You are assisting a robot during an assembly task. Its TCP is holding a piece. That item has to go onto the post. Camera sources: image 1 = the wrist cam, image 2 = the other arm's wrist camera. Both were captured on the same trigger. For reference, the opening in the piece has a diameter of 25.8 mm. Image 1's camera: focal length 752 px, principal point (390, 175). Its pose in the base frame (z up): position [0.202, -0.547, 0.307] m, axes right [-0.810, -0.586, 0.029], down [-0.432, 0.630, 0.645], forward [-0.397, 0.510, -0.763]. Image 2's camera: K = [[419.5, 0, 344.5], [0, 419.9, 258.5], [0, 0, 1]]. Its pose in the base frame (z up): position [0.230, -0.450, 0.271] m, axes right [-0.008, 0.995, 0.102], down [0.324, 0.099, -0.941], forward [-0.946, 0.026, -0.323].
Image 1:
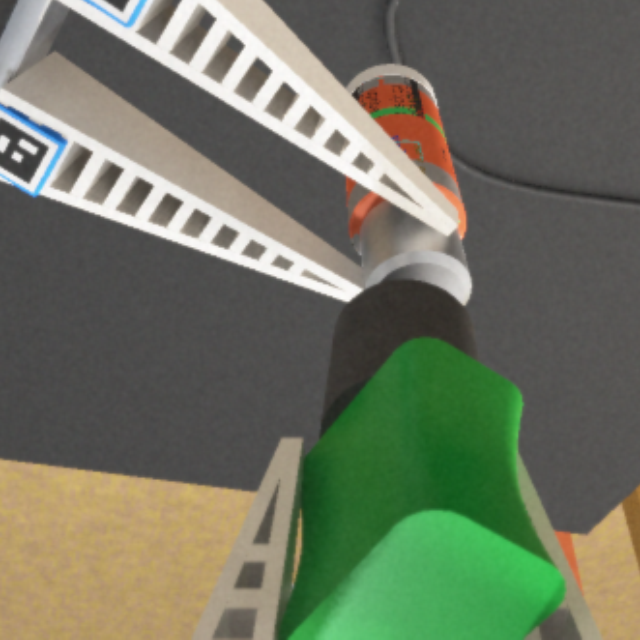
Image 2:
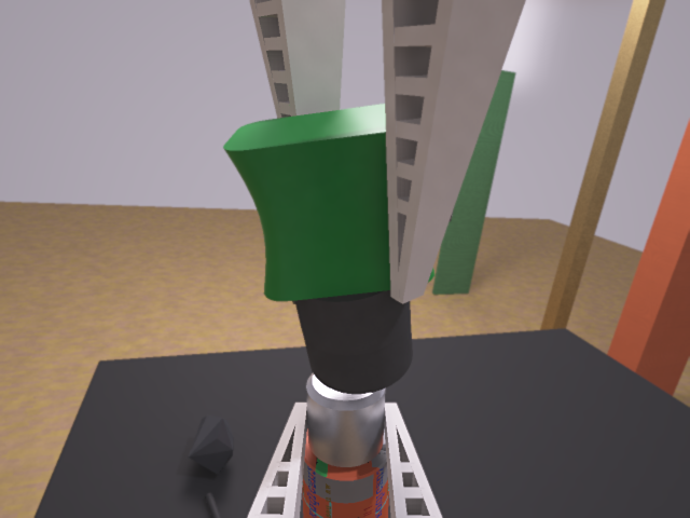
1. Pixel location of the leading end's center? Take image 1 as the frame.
(404, 339)
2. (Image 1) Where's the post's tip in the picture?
(419, 297)
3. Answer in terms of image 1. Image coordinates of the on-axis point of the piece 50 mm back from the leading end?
(406, 519)
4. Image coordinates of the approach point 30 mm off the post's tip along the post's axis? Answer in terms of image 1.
(435, 402)
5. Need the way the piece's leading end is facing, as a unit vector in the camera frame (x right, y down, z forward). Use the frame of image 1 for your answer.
[0.01, -0.38, 0.92]
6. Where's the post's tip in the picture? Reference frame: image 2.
(345, 379)
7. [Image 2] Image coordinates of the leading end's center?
(360, 354)
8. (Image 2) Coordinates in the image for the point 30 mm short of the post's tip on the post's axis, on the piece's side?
(346, 293)
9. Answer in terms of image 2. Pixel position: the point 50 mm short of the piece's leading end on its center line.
(338, 205)
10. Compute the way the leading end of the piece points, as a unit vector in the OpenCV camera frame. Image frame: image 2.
[0.13, 0.85, 0.51]
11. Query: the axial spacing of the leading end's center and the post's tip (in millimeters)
10.7 mm
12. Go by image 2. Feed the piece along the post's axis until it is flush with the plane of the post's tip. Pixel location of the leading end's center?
(360, 383)
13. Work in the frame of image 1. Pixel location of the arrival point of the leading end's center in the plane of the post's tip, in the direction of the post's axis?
(399, 305)
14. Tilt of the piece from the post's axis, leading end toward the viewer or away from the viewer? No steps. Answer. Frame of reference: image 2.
Away
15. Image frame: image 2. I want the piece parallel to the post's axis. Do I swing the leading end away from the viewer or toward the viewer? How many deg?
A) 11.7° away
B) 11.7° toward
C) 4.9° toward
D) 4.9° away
B
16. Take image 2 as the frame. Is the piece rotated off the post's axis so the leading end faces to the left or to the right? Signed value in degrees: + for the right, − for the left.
7.1
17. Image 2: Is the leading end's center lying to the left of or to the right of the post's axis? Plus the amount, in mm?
Right, 4.7 mm
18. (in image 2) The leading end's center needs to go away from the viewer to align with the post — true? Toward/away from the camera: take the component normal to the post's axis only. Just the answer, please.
Yes
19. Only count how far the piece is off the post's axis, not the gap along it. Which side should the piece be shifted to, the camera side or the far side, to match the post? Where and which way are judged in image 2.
The far side, 2.2 mm.
